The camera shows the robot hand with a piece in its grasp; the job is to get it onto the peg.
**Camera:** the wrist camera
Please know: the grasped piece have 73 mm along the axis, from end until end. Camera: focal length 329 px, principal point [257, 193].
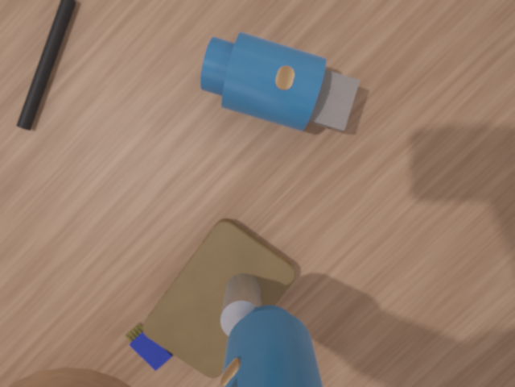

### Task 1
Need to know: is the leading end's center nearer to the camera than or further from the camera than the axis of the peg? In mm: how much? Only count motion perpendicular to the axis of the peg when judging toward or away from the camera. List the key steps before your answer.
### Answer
Leading end at [268, 329], peg at [241, 320]
Gap along the axis ≈ 1.7 mm
Pushed straight on, it lands at [268, 327]
Its miss has a component of 7.7 px further from the camera
Scale that way ≈ 2.06 px/mm
Offset = 7.7 / 2.06 = 3.7 mm
So: Further, 3.7 mm

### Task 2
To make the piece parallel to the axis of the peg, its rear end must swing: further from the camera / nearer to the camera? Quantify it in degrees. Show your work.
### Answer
Leading end at [268, 329]
30 mm back along its center line: [271, 381]
If it were straight, that would be at [273, 372]
The difference has a component of 9.1 px further from the camera
At about 2.53 px/mm, that's 9.1 / 2.53 = 3.6 mm
Its rear end leans asin(3.6 / 30) = 7° that way, so its leading end points nearer to the camera
So: Nearer, 7 degrees
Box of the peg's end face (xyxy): [220, 300, 262, 340]
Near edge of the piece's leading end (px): [268, 304]
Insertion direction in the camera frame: [-0.02, -0.12, 0.99]
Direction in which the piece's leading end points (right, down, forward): [0.00, -0.24, 0.97]
